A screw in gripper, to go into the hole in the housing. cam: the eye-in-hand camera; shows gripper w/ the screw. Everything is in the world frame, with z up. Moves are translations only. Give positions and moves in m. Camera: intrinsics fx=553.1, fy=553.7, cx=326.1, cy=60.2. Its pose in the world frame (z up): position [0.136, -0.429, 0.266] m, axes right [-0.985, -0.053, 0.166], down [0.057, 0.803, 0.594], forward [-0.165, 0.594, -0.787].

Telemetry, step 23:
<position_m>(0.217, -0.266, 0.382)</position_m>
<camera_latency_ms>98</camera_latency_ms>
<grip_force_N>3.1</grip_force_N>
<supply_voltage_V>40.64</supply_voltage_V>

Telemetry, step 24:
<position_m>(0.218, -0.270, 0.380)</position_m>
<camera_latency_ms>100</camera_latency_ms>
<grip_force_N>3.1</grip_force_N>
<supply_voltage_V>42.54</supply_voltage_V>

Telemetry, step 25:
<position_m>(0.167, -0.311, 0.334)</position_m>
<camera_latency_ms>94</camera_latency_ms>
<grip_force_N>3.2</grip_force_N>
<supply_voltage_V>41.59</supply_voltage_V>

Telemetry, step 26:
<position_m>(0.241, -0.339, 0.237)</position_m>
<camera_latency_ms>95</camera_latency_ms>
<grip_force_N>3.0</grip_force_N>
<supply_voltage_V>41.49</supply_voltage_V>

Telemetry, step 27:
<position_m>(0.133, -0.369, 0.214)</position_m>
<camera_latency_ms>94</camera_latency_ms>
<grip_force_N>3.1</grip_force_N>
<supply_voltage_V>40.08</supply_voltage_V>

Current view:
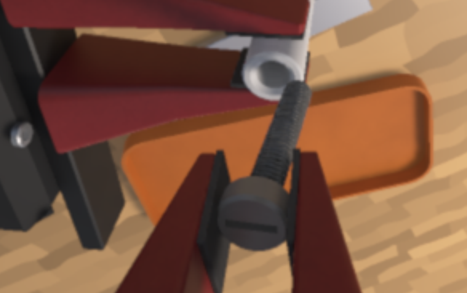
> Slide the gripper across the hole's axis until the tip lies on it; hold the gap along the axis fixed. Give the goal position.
(0.138, -0.369, 0.213)
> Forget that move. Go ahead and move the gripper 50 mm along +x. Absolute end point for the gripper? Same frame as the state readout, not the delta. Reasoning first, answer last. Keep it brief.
Now at (0.133, -0.369, 0.214)
Move by (0.050, 0.000, 0.000)
x: 0.133 + 0.050 = 0.183
y: -0.369 + 0.000 = -0.369
z: 0.214 + 0.000 = 0.214
Answer: (0.183, -0.369, 0.214)
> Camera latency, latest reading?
94 ms
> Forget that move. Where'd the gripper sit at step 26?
(0.241, -0.339, 0.237)
